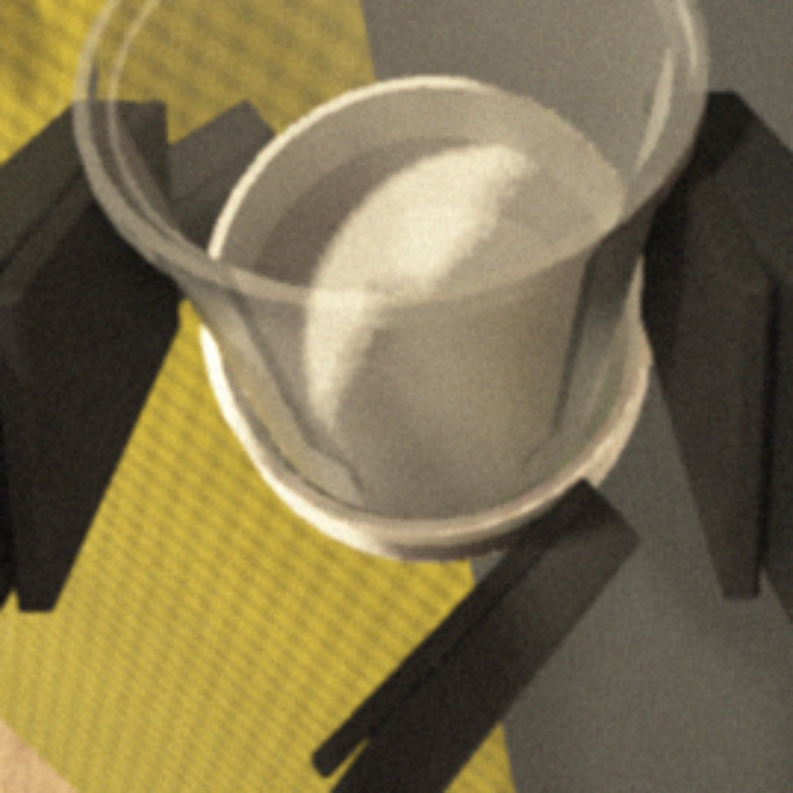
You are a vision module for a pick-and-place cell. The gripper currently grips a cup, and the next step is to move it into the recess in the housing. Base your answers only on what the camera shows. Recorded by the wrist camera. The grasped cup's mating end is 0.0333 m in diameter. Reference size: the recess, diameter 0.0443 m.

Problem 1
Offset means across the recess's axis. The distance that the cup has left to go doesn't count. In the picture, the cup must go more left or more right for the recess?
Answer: More left
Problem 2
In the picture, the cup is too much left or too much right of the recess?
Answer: Too much right
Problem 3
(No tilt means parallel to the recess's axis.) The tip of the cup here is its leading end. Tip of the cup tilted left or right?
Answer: Right
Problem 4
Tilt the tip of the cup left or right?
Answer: Left
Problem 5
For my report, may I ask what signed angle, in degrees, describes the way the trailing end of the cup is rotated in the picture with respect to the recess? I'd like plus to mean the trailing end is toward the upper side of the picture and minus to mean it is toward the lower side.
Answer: +21°
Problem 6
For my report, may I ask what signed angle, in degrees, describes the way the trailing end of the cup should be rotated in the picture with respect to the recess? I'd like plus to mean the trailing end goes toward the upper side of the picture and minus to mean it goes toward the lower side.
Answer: -21°
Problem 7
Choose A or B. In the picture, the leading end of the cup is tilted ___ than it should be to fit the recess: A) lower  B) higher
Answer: A
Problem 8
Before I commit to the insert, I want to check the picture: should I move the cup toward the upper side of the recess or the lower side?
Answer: Move it toward the upper side in the picture.
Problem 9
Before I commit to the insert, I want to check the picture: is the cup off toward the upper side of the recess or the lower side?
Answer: It's off toward the lower side in the picture.
